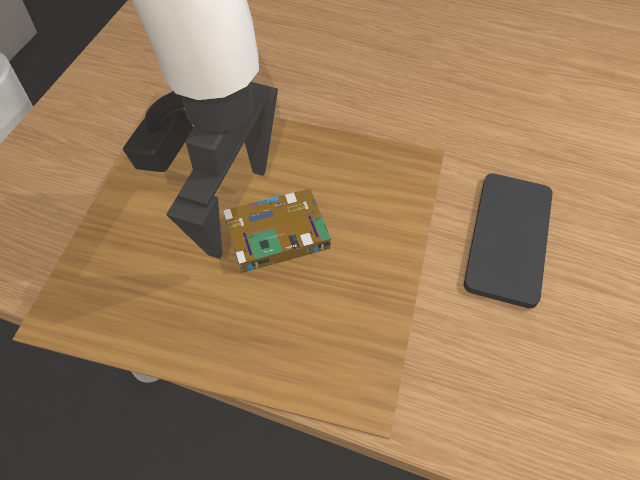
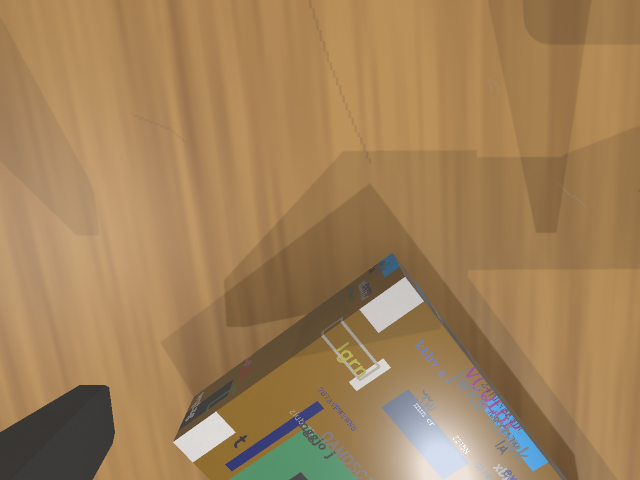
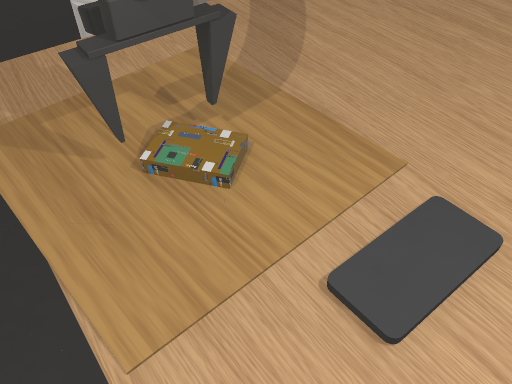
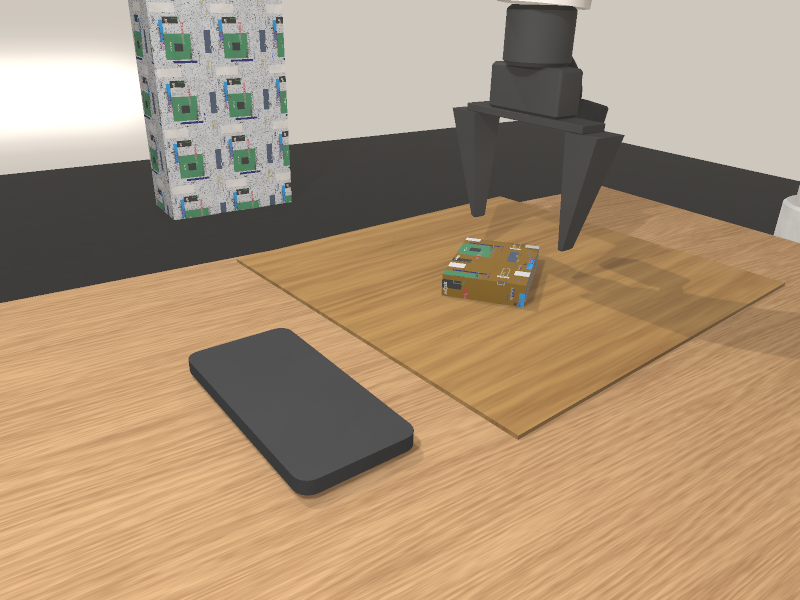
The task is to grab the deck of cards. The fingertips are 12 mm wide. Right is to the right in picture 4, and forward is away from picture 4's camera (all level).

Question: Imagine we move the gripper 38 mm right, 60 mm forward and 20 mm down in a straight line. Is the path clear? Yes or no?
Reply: Yes
